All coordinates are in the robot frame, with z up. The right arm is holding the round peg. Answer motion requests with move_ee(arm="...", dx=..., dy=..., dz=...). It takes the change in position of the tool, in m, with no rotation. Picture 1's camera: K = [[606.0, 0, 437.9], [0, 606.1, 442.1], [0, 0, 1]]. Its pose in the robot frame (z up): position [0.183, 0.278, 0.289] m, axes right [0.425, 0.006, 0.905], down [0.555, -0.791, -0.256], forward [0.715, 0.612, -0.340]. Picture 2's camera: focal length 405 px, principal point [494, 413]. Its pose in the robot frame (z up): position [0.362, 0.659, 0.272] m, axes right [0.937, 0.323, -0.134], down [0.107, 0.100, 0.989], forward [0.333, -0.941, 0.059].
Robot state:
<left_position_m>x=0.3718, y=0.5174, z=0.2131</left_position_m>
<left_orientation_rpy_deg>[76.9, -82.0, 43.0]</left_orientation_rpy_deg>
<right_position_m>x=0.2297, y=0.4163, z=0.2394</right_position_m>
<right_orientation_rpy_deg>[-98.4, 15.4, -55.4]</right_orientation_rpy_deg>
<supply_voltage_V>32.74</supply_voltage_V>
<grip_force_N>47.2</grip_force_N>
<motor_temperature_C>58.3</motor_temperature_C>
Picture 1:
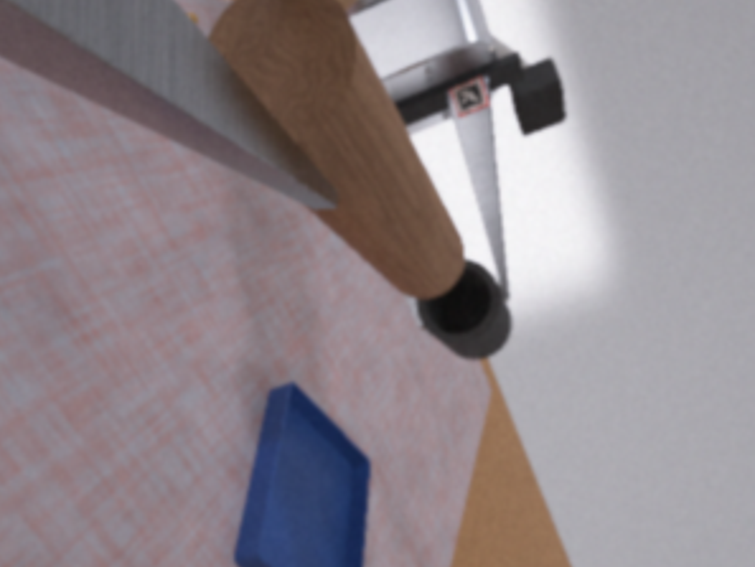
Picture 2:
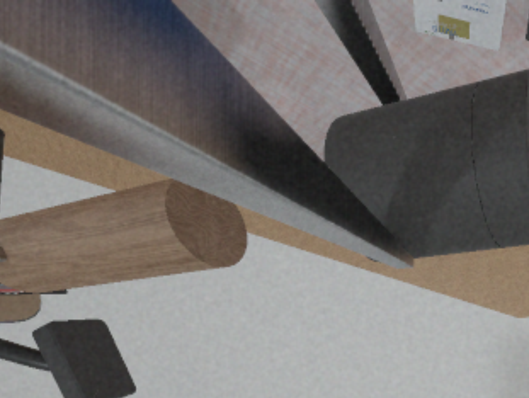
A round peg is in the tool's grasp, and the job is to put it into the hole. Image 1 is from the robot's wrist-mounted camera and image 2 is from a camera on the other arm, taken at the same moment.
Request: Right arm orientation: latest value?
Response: [-98.4, 15.4, -55.4]
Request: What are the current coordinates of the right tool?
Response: x=0.2297, y=0.4163, z=0.2394
